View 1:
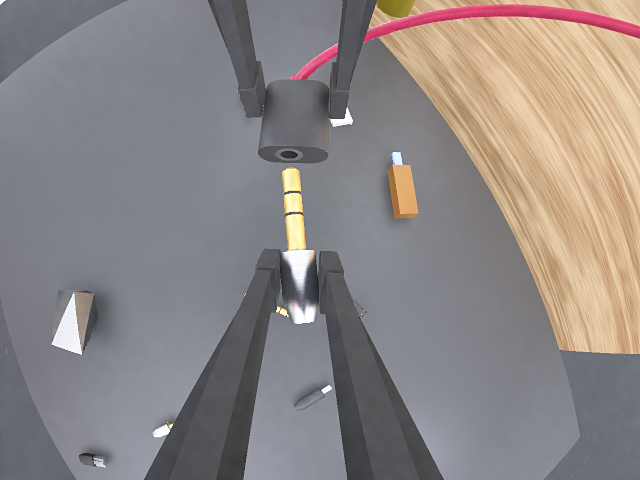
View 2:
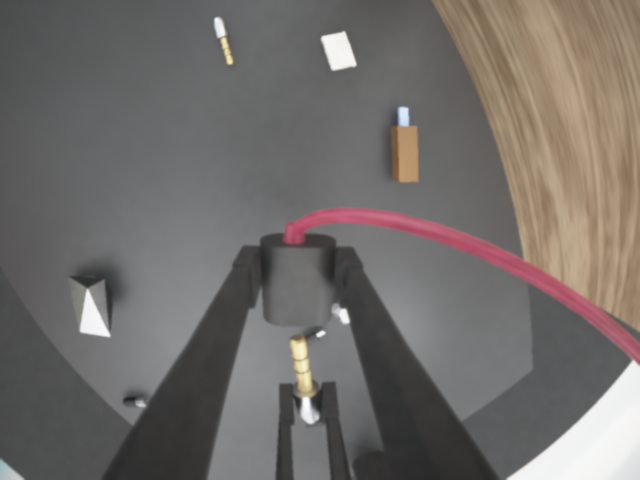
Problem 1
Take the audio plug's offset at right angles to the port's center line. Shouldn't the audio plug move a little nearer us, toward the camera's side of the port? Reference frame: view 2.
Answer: No

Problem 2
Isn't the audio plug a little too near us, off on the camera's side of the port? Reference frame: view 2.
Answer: Yes

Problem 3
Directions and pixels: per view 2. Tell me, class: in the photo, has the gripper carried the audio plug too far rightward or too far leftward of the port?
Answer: It has carried it too far rightward.

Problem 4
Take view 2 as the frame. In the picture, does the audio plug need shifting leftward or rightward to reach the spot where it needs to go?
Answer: It needs shifting leftward.

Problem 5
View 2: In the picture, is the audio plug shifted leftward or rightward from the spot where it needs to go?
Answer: It's shifted rightward.

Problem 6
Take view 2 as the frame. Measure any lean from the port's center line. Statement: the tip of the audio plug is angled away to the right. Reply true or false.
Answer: false
